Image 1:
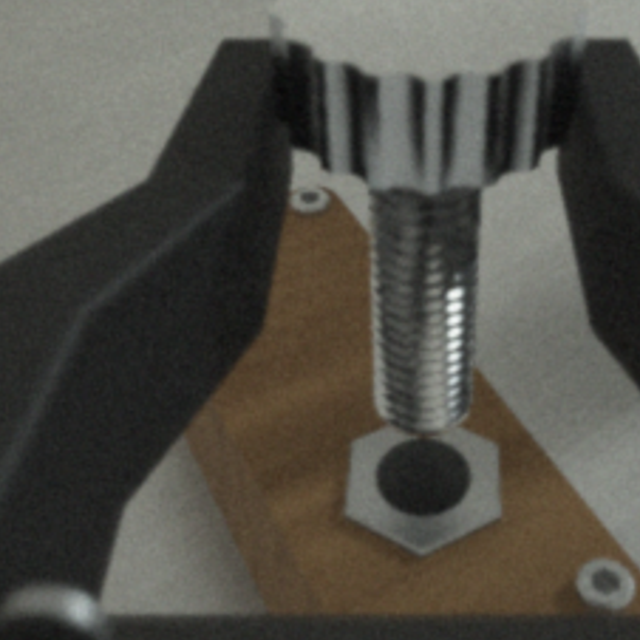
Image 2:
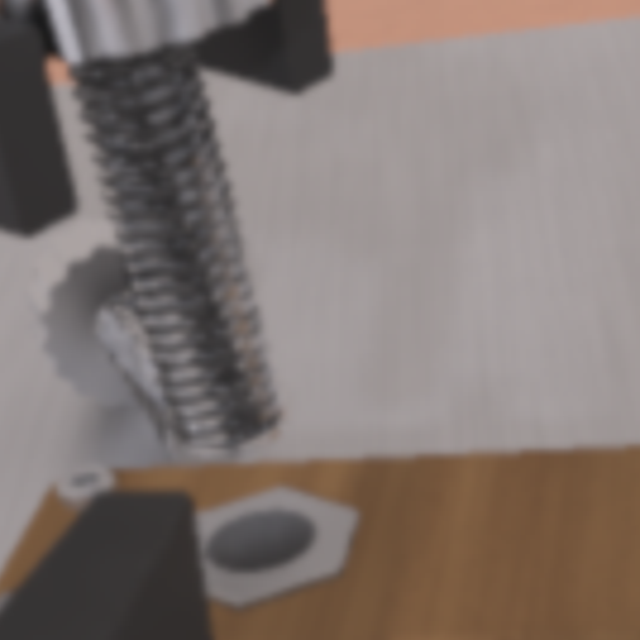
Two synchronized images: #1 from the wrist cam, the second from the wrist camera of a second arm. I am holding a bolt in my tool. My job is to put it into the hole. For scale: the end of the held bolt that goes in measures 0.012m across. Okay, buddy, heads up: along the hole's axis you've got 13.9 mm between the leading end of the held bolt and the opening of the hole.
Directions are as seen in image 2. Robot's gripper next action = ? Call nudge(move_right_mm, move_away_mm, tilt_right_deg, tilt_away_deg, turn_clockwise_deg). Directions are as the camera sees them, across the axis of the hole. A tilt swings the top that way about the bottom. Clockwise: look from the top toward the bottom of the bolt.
nudge(-0.1, 0.0, 1, 0, 0)
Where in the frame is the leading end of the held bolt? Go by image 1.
(423, 400)
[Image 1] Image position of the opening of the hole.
(423, 476)
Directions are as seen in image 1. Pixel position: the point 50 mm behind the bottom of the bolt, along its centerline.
(427, 36)
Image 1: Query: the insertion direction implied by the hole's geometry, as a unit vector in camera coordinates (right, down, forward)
[0.00, 0.81, 0.58]
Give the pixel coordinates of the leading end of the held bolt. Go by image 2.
(232, 429)
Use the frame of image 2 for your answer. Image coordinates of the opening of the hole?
(260, 540)
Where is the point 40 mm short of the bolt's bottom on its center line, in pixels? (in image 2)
(125, 38)
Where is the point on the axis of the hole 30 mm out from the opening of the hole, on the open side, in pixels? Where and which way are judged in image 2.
(194, 286)
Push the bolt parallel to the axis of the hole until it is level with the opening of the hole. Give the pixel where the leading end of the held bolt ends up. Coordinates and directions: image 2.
(261, 540)
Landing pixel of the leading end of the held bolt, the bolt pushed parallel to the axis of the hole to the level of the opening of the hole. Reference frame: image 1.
(422, 475)
